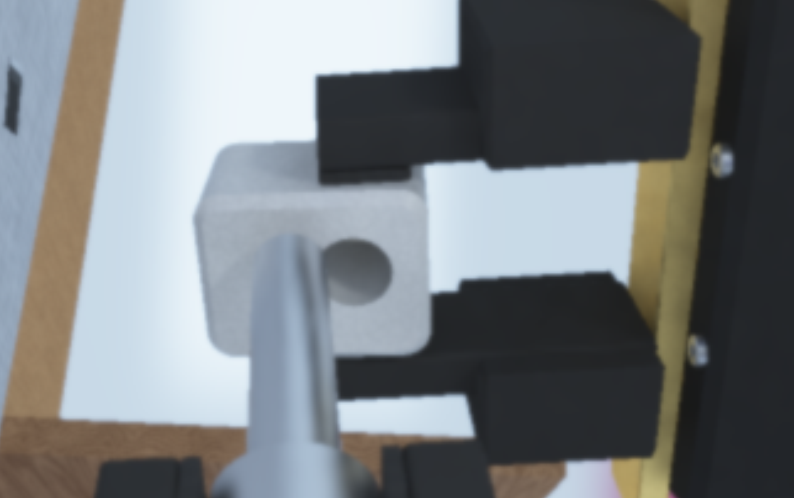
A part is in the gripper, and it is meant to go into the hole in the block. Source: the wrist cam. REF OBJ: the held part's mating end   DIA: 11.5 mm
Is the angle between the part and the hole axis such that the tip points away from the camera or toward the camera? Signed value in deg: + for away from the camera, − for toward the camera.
-4
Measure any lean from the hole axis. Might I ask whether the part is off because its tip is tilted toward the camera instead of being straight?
Yes
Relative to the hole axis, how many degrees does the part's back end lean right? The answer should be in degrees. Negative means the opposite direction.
6
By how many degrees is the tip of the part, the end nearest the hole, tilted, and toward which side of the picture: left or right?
6° to the left
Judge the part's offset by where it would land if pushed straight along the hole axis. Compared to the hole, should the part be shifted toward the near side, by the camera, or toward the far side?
Toward the far side, 2.0 mm.
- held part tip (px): (289, 265)
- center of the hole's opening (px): (353, 272)
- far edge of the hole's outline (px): (349, 306)
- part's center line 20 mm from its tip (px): (291, 345)
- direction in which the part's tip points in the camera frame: [-0.03, -0.53, 0.85]
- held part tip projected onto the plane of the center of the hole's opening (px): (291, 254)
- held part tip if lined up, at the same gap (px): (353, 283)
